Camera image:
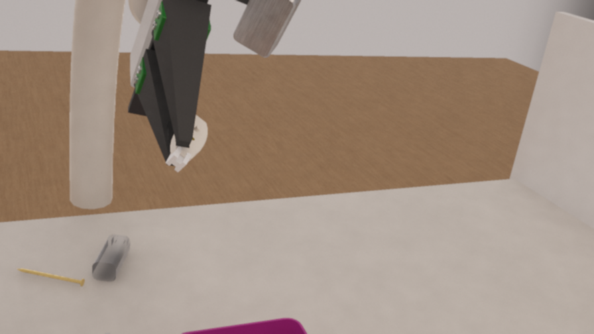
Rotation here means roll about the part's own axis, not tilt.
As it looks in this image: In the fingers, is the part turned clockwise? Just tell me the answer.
Yes
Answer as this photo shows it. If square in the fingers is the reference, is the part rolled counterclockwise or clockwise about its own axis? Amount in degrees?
Clockwise, 17°
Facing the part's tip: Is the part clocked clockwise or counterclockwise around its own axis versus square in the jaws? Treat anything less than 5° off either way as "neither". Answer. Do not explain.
Clockwise
